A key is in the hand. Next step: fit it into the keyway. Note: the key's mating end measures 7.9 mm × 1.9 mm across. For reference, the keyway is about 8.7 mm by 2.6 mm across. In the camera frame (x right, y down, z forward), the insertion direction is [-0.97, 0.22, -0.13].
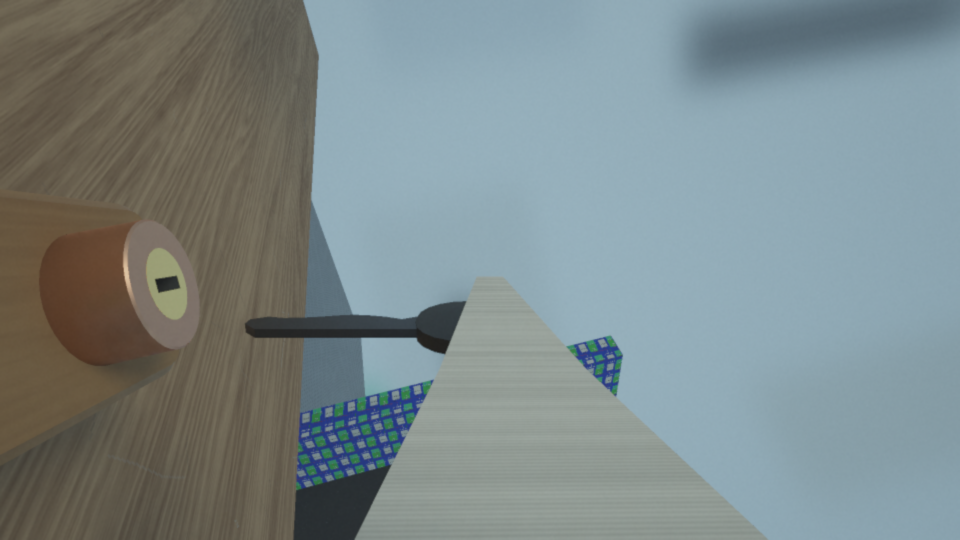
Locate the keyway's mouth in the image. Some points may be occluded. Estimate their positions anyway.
[167, 283]

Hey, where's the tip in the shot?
[247, 325]

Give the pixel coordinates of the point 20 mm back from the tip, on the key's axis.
[351, 325]

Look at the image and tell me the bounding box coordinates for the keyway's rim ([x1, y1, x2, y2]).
[154, 275, 180, 293]

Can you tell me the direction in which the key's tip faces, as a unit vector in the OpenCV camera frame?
[-1.00, 0.00, -0.03]

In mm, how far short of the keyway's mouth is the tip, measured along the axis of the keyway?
12.1 mm

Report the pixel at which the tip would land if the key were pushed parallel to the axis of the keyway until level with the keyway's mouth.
[182, 340]

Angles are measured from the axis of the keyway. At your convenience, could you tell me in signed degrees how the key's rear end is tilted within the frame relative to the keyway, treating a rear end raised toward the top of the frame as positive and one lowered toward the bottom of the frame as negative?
-12°

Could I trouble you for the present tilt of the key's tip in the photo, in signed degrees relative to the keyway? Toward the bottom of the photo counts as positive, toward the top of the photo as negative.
-12°

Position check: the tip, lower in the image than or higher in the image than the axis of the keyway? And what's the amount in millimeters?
11.1 mm lower

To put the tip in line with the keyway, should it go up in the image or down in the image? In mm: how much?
11.1 mm up

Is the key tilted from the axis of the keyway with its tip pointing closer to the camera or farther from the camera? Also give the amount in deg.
6° farther

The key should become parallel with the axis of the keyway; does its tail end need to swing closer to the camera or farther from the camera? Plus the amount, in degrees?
6° farther

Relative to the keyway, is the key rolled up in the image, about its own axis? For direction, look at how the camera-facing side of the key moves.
no
